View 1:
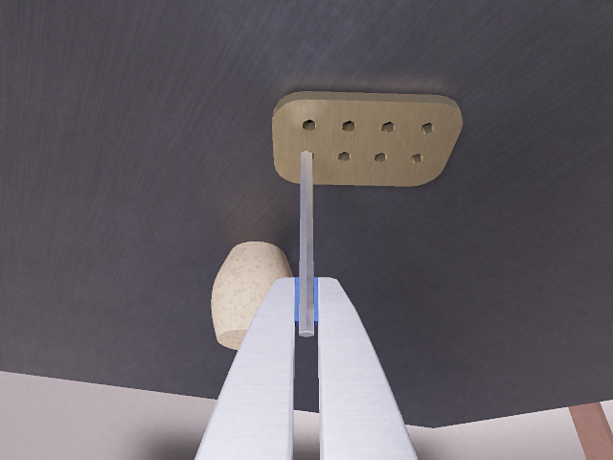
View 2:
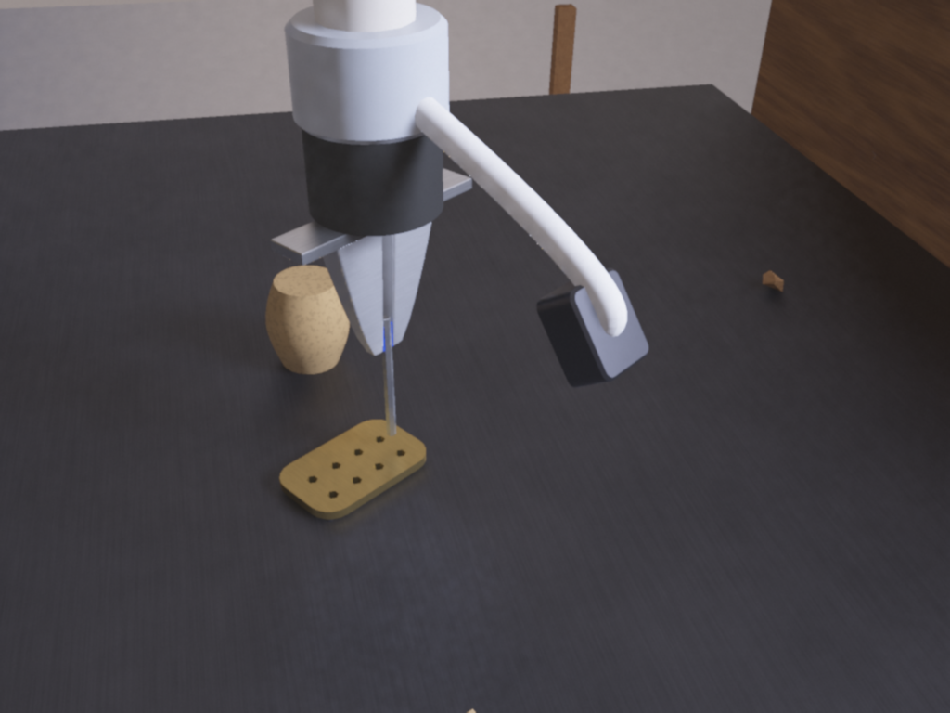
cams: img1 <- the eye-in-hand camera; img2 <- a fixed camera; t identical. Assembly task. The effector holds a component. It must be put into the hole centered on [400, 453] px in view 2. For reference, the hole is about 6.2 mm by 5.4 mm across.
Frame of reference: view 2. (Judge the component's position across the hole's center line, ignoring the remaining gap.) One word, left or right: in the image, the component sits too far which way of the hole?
left

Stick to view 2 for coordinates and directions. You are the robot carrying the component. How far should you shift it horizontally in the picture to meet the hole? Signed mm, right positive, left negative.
+5 mm

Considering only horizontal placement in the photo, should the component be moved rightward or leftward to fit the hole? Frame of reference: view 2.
It should be moved rightward.

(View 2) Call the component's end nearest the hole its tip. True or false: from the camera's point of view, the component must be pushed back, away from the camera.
False

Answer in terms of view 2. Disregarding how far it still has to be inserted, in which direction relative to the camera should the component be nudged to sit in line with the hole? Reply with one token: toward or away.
toward

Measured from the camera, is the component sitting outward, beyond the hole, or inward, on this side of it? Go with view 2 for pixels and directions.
Outward
